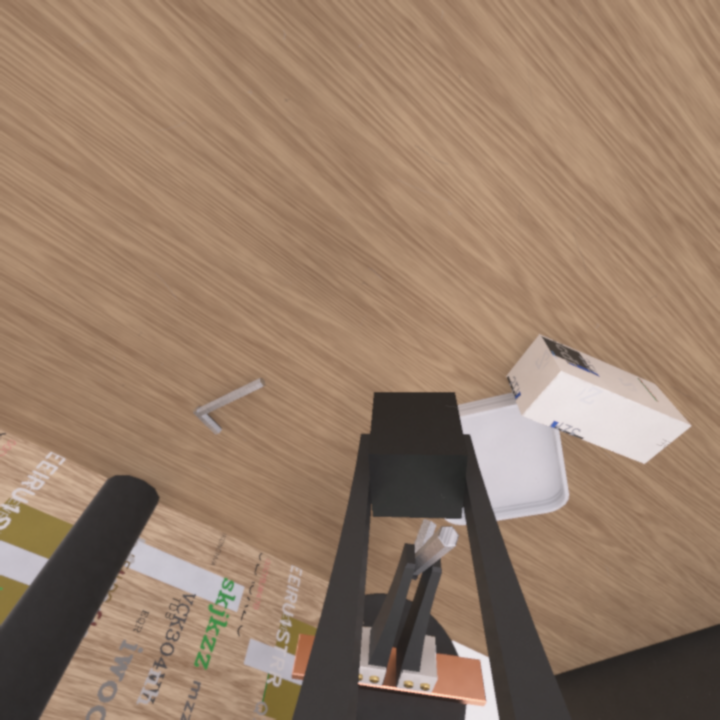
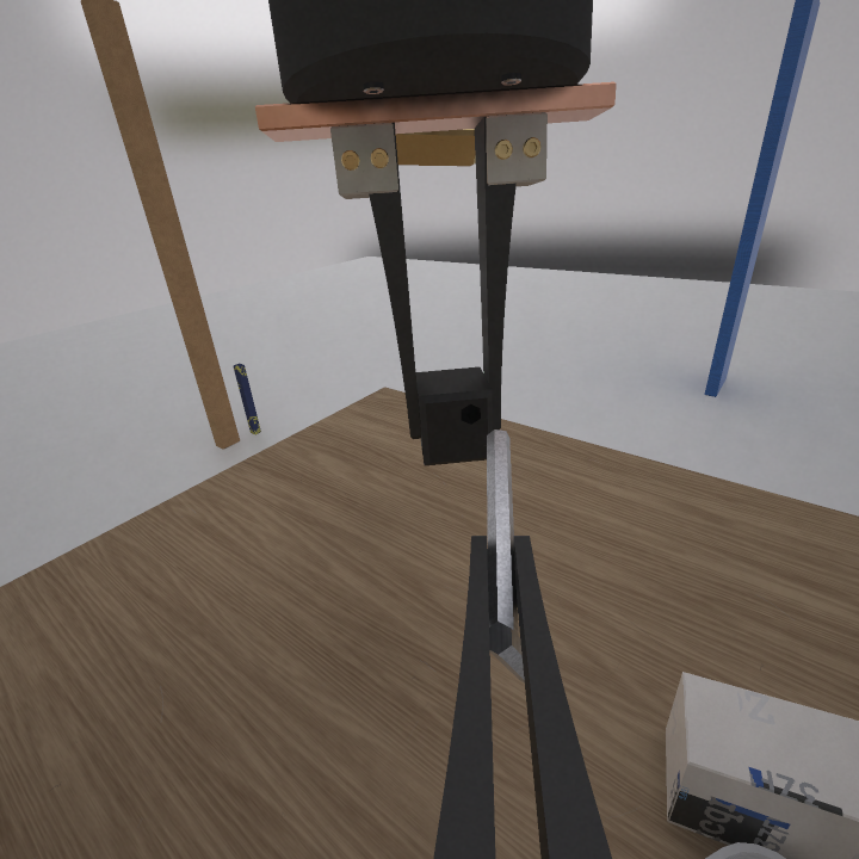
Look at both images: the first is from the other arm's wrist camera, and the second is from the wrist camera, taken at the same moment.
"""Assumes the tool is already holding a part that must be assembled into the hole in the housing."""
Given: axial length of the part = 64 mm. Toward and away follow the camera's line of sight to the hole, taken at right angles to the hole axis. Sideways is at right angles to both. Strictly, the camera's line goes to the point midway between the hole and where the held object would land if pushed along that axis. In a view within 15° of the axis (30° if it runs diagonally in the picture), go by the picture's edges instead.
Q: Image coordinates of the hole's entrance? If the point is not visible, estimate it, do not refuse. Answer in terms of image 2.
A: [470, 414]
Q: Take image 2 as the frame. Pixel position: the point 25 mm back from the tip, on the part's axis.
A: [500, 505]
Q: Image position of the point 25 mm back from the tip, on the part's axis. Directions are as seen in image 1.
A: [430, 551]
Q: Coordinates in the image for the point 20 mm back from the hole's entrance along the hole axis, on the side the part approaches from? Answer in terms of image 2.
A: [481, 441]
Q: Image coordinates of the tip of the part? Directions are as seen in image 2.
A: [498, 435]
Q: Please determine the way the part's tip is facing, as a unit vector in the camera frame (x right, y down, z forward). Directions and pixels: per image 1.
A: [0.08, -0.59, -0.80]
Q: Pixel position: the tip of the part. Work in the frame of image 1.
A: [448, 535]
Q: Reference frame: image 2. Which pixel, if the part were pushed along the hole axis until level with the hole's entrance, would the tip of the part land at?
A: [488, 414]
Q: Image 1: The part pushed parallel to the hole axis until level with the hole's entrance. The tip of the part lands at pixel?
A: [451, 500]
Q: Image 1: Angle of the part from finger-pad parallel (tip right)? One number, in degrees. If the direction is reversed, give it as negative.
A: 1
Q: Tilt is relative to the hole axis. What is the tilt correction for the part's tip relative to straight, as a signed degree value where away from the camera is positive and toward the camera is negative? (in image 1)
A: +21°
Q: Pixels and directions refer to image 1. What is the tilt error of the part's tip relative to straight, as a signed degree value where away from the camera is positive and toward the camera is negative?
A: -21°
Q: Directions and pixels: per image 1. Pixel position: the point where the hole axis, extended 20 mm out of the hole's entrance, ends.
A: [429, 543]
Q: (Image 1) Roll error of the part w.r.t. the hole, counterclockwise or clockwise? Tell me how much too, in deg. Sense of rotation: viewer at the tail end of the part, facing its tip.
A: 21° counterclockwise
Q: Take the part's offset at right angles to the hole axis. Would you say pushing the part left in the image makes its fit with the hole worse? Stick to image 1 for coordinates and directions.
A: No
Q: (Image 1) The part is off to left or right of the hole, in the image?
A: Right
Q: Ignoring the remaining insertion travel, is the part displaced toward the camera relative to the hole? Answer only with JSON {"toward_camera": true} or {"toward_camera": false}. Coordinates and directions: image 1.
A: {"toward_camera": false}
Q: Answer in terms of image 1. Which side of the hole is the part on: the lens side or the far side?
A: the far side
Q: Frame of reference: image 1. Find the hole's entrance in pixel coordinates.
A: [431, 501]
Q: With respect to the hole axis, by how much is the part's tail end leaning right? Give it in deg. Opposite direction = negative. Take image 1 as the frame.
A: -13
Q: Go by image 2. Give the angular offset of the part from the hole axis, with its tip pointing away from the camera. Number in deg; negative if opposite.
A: -18
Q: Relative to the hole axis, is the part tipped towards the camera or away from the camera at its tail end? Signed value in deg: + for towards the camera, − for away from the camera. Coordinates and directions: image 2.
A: -18
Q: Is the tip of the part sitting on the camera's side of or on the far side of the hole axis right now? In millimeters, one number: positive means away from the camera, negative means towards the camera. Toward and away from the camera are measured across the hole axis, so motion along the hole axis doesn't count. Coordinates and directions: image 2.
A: 2.4
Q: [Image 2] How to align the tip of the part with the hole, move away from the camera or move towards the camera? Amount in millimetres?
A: 2.4 mm towards
